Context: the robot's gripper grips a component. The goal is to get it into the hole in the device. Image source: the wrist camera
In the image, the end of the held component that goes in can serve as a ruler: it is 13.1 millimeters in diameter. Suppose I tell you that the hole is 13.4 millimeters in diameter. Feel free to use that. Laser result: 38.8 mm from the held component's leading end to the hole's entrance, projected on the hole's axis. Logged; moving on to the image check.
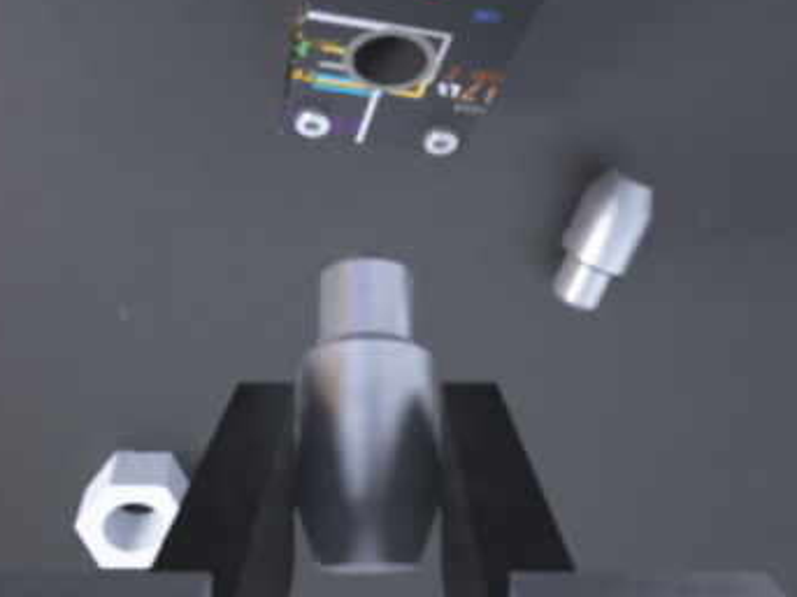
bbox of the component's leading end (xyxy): [334, 251, 397, 277]
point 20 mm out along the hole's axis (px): (390, 154)
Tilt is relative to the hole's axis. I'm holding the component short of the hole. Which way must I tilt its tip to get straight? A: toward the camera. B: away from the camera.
B
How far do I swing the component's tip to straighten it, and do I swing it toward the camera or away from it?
4°, away from the camera
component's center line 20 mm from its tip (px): (367, 408)
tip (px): (366, 265)
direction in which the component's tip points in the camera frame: [-0.01, -0.81, 0.58]
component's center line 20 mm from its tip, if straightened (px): (364, 405)
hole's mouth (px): (389, 61)
